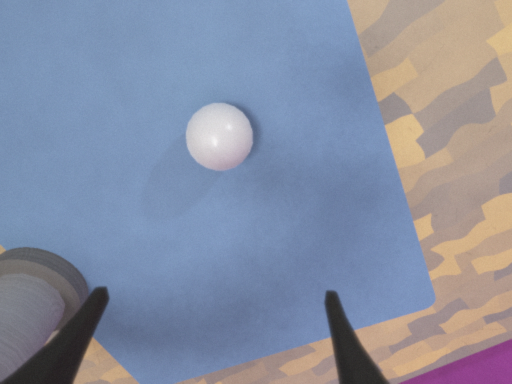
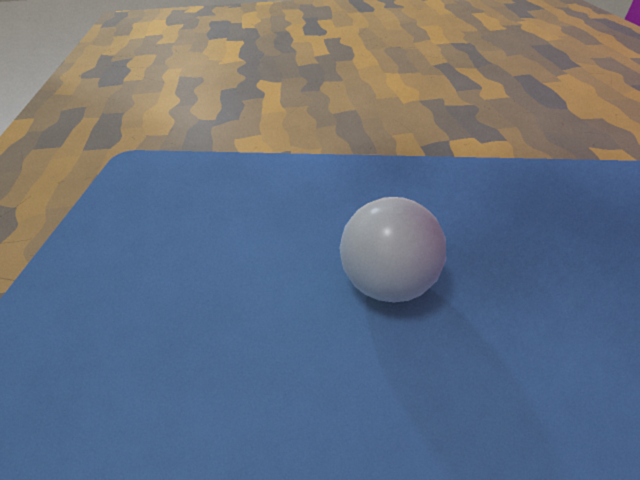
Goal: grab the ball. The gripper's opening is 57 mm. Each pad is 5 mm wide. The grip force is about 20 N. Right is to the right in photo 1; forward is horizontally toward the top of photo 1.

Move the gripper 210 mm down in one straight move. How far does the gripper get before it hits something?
About 142 mm

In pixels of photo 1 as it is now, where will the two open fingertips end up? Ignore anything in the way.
(209, 101) and (281, 102)

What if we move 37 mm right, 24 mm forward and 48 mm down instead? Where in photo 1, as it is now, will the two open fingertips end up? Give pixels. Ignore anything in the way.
(253, 141) and (416, 144)

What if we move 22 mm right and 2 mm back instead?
(192, 298) and (408, 302)

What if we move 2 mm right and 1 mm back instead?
(115, 295) and (331, 299)

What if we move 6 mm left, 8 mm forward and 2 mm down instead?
(82, 262) and (304, 266)

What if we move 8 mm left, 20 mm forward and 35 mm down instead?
(111, 167) and (287, 170)

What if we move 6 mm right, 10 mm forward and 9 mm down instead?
(136, 239) and (346, 243)
